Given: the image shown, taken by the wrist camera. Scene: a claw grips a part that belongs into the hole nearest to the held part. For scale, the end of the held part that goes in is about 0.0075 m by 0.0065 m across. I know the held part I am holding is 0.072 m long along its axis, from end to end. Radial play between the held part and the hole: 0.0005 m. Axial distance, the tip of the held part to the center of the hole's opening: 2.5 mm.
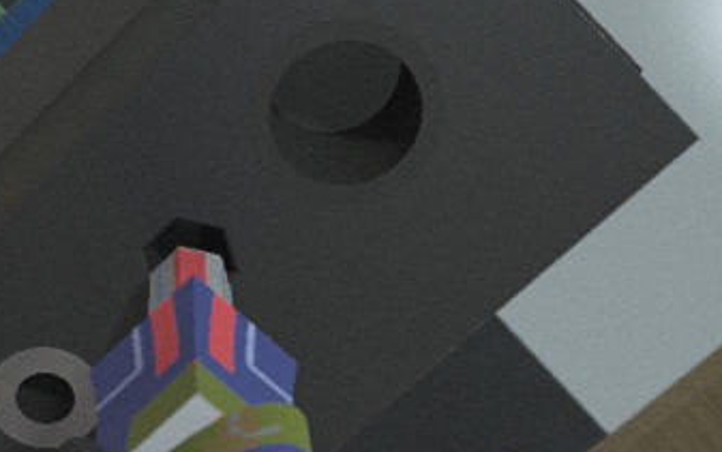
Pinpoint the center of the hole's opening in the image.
(189, 262)
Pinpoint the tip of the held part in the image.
(190, 273)
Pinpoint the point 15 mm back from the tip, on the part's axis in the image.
(192, 352)
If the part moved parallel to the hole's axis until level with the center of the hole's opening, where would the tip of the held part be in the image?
(190, 261)
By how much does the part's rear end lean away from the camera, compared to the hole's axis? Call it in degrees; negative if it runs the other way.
0
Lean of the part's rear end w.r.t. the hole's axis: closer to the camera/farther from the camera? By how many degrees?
0°
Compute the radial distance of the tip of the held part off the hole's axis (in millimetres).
0.2
